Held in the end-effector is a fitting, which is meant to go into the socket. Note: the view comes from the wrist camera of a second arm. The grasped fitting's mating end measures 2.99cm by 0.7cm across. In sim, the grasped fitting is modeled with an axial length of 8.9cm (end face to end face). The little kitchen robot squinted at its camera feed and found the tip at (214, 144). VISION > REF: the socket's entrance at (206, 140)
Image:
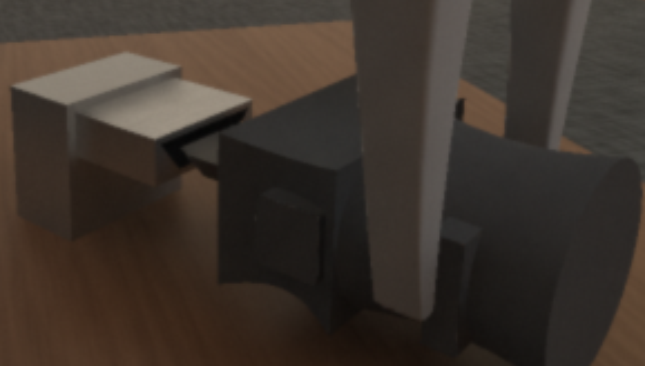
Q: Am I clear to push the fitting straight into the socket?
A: Yes. It's lined up and straight, so push it straight in.
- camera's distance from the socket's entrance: 21.1 cm
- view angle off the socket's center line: 52.9°
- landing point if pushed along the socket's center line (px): (206, 141)
